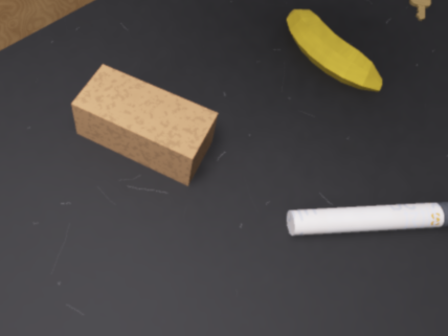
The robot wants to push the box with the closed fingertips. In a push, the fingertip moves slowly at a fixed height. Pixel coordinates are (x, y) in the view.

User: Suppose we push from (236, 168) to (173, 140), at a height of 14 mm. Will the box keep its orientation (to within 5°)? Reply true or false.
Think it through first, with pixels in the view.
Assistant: In the view, it goes mostly left.
The center of mass is at (144, 123).
The push's line passes through the center of mass.
Pushing left, through the center of mass, slides it with almost no turn.
Answer: true
